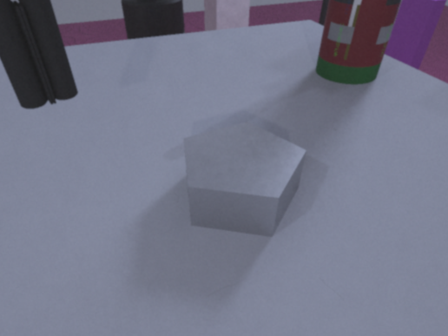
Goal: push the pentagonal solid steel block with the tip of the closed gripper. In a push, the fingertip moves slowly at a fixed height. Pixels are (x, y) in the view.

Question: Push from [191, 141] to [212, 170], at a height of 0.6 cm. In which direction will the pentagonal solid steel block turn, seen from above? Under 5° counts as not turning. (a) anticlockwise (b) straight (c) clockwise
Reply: a
